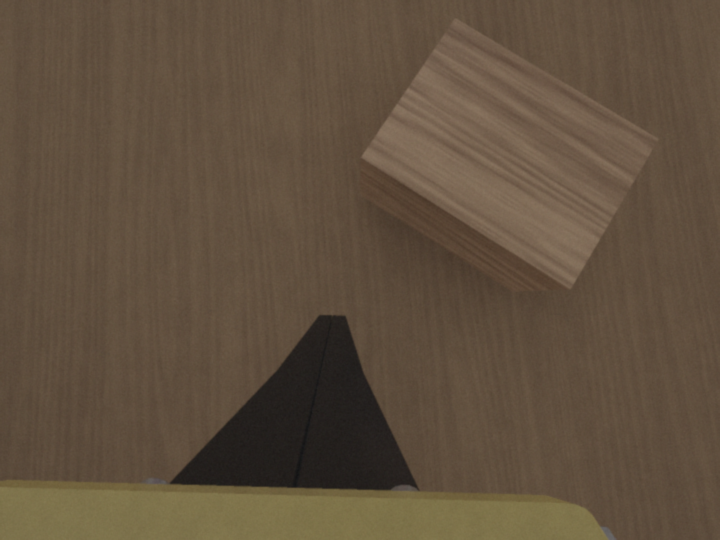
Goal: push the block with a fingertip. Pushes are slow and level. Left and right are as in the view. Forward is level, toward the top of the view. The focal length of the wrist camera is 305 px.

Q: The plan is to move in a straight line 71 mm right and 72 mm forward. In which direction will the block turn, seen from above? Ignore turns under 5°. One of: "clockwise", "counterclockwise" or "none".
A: none

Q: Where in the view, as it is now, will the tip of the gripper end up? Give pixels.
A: (504, 156)
